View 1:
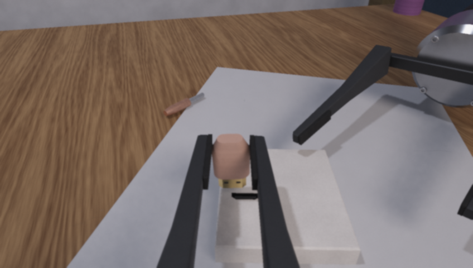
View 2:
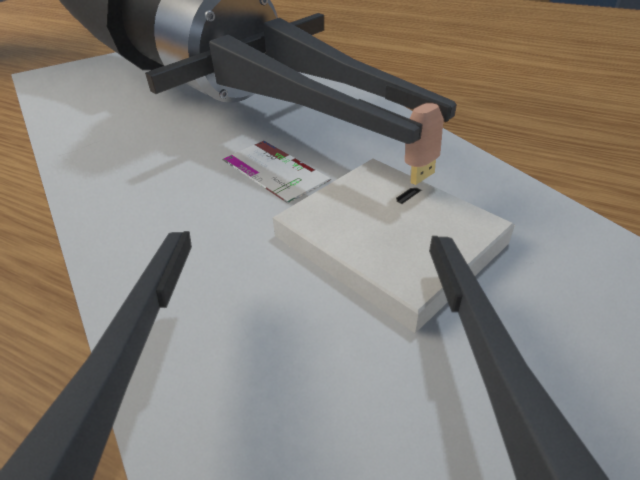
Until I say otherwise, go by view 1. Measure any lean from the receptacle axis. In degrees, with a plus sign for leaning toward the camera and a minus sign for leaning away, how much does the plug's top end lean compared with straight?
+5°

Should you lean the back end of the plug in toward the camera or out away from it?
away

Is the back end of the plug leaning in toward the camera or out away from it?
toward

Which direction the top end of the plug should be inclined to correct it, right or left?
It should be inclined to the right.

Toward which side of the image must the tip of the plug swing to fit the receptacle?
Left

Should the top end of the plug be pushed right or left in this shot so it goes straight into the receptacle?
Right.

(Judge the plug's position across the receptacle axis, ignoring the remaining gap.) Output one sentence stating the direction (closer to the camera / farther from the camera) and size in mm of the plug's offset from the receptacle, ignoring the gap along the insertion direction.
The plug is 1 mm farther from the camera.

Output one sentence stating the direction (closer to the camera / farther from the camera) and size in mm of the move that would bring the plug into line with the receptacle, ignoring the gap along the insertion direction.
Move it 1 mm closer to the camera.

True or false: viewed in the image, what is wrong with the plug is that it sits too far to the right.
False
